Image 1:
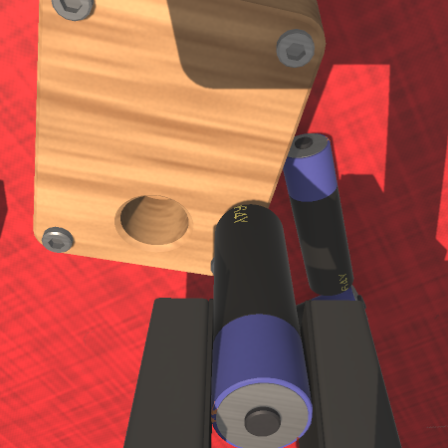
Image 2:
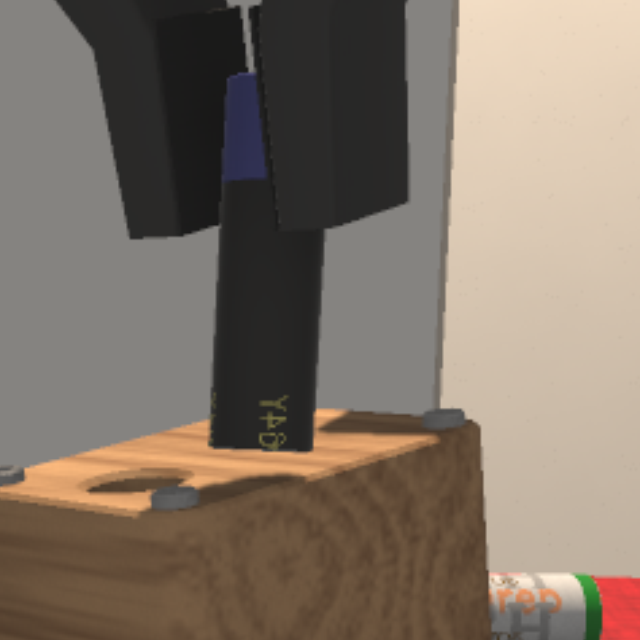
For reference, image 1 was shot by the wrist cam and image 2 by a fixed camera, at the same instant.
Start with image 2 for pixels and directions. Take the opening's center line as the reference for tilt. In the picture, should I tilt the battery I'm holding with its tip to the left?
No
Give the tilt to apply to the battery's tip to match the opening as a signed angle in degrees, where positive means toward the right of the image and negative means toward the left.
+8°
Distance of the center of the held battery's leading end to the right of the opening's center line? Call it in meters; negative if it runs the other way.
0.0177
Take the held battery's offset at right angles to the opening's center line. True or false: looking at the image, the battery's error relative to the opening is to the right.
True
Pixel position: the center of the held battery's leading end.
(260, 451)
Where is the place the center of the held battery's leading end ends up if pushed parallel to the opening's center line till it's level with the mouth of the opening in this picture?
(263, 482)
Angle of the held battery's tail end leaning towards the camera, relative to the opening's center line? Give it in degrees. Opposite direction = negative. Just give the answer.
-11
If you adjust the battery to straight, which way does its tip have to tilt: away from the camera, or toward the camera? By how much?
Away from the camera, 11 degrees
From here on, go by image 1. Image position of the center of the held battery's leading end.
(249, 233)
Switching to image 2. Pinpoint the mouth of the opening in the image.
(135, 480)
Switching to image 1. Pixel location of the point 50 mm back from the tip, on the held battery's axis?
(262, 418)
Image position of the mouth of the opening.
(154, 224)
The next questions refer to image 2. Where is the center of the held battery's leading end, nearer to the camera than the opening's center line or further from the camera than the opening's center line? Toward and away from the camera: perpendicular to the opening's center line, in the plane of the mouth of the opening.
Nearer
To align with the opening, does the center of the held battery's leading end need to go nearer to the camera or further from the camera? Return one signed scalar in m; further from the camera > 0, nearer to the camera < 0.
0.0101
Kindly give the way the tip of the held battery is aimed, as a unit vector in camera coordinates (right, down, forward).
[-0.04, 0.99, 0.09]
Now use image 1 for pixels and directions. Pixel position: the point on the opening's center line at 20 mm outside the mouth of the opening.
(144, 296)
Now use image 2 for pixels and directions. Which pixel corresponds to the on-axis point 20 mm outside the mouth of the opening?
(121, 342)
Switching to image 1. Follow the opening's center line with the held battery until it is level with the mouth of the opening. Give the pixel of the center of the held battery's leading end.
(248, 219)
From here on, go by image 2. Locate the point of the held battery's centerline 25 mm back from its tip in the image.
(270, 267)
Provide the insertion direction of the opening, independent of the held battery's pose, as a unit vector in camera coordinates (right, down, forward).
[0.11, 0.96, 0.26]
